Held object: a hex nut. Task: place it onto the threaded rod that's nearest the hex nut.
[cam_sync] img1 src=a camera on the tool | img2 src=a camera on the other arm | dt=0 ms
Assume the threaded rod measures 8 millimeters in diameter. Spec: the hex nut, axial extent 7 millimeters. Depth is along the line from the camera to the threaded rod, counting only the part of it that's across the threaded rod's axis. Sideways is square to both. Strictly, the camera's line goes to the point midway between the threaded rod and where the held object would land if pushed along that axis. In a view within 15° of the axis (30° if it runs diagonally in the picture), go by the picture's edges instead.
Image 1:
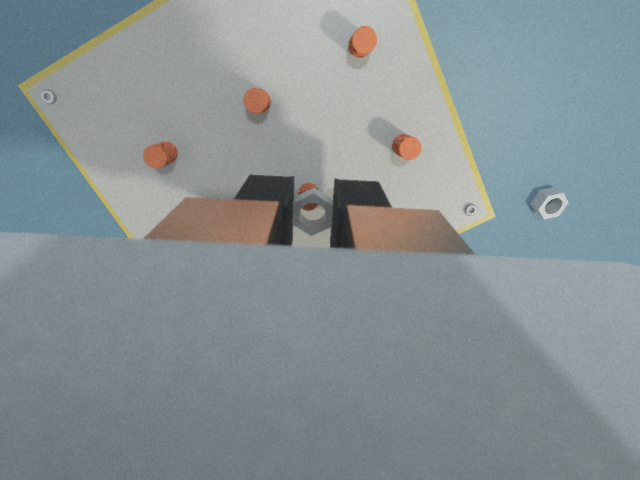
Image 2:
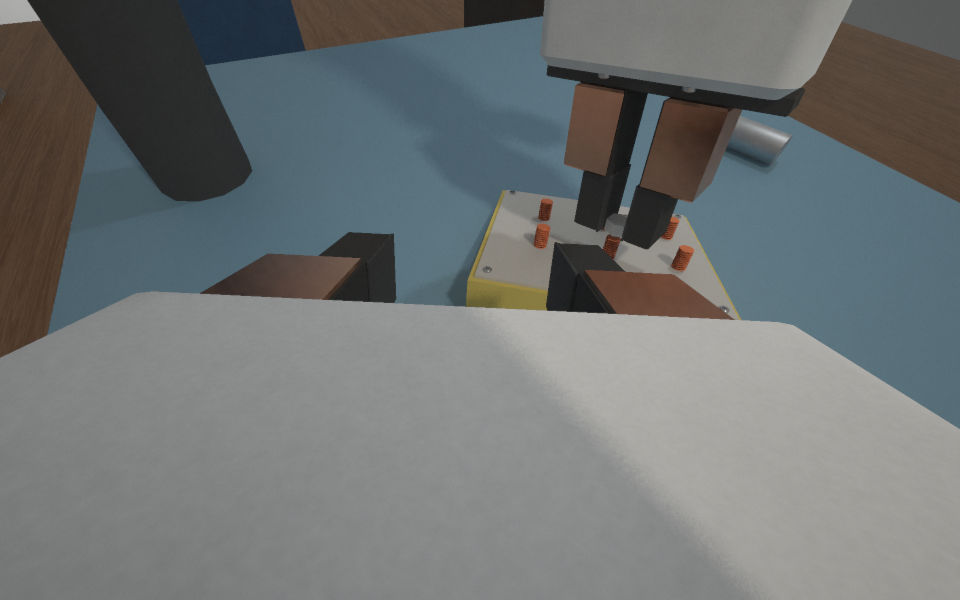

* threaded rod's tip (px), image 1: [308, 200]
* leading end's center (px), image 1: [312, 208]
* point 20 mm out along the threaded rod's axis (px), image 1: [307, 216]
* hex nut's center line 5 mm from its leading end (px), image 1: [312, 213]
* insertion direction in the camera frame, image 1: [-0.02, -0.34, 0.94]
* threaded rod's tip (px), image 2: [613, 237]
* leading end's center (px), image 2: [618, 231]
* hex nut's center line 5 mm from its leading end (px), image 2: [620, 222]
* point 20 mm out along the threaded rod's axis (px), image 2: [624, 203]
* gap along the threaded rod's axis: 5 mm
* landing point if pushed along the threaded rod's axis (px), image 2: [615, 239]
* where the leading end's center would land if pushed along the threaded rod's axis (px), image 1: [312, 204]
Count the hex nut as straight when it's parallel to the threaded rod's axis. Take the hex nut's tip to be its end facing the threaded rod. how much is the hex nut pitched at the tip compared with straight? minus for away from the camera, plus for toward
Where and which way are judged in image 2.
-4°
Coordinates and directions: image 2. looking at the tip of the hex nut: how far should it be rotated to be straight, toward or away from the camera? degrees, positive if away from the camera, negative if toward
-4°
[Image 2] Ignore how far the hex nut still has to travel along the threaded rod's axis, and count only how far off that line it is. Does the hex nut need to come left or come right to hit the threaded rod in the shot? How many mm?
Left, 1 mm
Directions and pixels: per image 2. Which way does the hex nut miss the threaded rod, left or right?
right
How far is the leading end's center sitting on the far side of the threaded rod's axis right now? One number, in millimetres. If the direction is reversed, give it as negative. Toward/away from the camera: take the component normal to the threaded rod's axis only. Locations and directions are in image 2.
-2
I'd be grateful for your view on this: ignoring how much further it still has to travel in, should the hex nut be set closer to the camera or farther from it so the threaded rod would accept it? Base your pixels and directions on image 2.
farther
